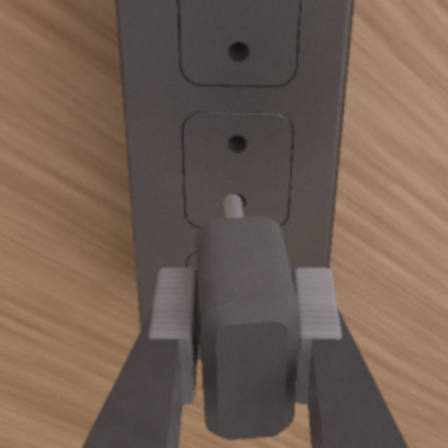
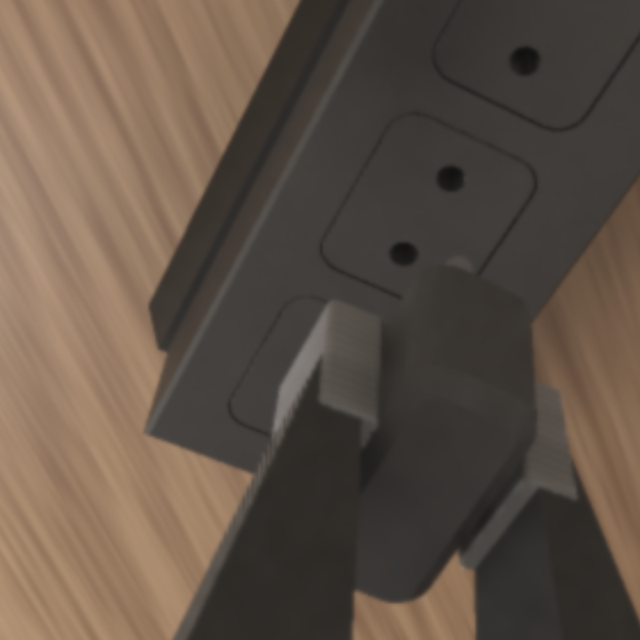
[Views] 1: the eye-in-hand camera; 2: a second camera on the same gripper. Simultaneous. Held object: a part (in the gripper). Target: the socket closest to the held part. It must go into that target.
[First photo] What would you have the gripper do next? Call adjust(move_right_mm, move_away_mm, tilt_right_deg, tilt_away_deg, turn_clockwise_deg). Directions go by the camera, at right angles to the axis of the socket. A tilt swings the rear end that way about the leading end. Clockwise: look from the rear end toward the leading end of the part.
adjust(1.0, 0.0, -5, -3, 1)
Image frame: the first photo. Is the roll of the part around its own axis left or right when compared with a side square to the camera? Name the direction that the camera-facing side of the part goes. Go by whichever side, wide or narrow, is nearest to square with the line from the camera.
Right
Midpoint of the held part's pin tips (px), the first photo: (232, 231)
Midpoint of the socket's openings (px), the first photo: (237, 173)
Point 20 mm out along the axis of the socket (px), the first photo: (236, 212)
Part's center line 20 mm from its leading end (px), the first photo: (239, 284)
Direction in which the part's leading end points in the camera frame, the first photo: [-0.09, -0.58, 0.81]
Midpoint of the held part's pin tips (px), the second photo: (432, 309)
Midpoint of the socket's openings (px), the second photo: (426, 217)
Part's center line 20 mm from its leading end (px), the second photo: (425, 377)
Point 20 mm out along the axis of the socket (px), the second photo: (427, 277)
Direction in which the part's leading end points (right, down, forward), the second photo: [0.06, -0.45, 0.89]
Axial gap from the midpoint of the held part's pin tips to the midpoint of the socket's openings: 29 mm
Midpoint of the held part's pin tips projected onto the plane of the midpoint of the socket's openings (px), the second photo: (431, 219)
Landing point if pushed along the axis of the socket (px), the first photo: (233, 173)
